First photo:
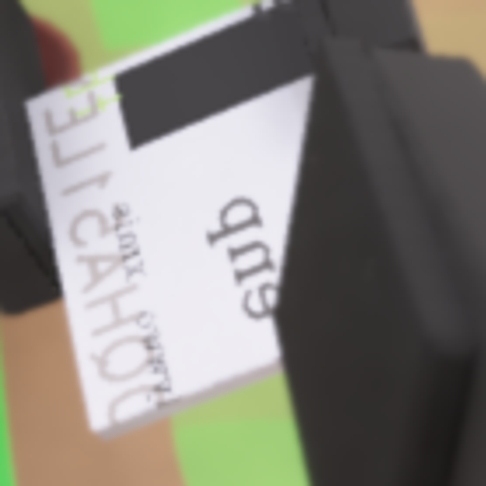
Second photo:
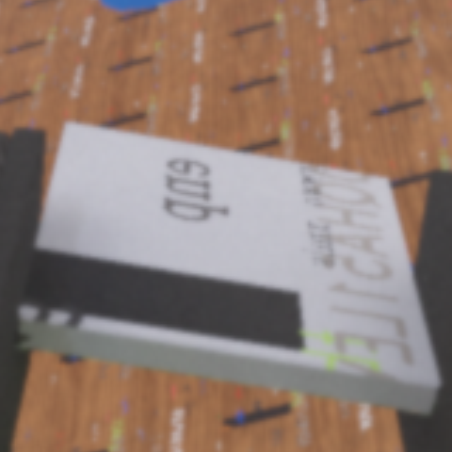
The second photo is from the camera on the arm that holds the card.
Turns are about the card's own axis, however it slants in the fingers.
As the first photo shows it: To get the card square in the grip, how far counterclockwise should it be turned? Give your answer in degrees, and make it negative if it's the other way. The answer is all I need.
-5
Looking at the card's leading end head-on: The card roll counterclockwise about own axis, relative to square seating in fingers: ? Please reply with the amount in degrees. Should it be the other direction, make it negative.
5
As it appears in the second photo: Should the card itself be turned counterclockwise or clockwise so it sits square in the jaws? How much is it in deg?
counterclockwise, 5°
